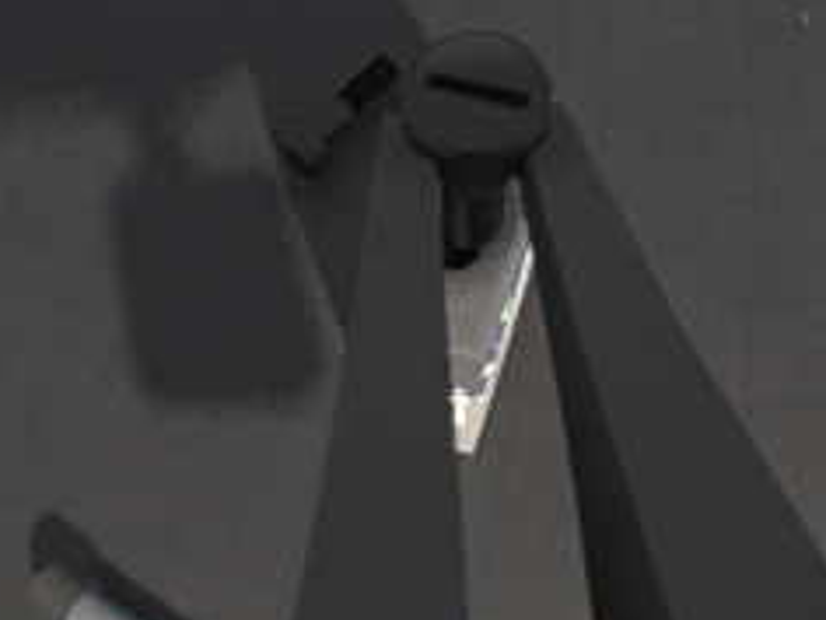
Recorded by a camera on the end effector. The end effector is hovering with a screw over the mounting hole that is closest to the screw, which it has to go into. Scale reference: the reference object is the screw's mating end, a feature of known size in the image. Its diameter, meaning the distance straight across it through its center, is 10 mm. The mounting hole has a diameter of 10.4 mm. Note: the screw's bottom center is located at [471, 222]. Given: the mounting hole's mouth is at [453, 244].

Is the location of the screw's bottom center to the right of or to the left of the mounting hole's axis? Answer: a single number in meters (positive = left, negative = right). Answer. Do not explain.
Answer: -0.003

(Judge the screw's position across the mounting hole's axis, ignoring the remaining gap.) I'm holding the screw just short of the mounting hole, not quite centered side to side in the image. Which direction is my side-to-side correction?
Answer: Leftward.

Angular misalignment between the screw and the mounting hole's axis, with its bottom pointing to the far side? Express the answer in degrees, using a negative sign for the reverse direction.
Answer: 0

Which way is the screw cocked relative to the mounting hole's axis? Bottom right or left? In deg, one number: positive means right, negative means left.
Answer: 0

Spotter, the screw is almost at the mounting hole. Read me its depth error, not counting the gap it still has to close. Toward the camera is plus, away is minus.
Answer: +3 mm

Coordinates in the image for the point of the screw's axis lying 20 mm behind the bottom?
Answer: [473, 171]

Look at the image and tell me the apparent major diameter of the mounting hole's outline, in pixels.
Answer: 59 px

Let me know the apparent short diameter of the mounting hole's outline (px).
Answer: 53 px

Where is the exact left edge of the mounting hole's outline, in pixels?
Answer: [424, 243]

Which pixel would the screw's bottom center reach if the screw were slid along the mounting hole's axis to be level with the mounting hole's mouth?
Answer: [469, 259]

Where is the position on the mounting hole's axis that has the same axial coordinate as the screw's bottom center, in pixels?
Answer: [454, 205]
